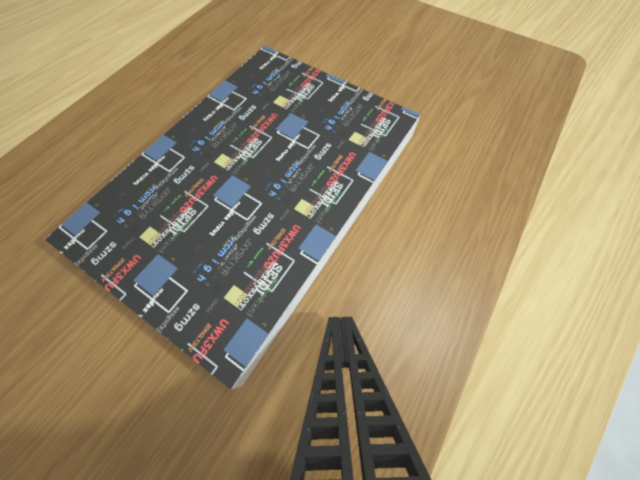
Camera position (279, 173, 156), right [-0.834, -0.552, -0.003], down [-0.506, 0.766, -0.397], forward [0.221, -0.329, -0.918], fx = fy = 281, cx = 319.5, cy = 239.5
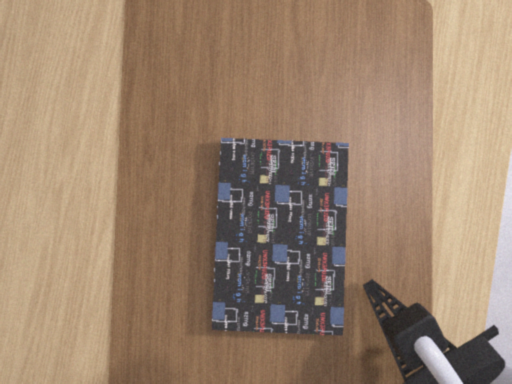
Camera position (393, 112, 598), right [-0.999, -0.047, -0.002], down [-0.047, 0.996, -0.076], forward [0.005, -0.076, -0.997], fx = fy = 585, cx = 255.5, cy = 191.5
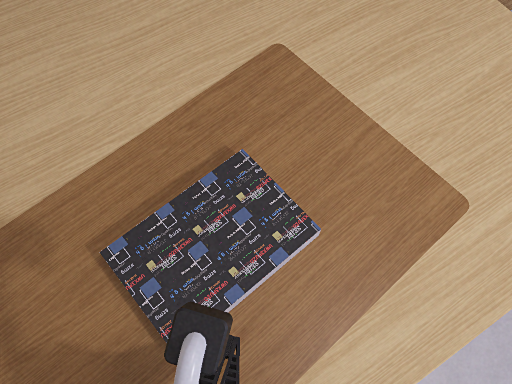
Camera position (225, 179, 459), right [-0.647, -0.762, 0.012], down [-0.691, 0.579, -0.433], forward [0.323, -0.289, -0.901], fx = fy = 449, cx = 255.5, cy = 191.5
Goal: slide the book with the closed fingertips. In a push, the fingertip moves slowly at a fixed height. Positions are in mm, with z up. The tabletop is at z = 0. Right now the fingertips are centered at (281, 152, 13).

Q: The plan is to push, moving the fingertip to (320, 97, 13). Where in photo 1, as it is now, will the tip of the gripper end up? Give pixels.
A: (334, 201)

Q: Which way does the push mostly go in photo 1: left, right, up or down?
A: up

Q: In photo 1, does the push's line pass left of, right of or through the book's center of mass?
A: Right of it

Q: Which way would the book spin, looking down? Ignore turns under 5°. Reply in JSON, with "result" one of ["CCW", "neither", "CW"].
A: {"result": "CCW"}

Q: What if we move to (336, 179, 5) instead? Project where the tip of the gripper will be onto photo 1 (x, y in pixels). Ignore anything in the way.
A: (224, 307)

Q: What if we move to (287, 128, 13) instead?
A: (355, 274)
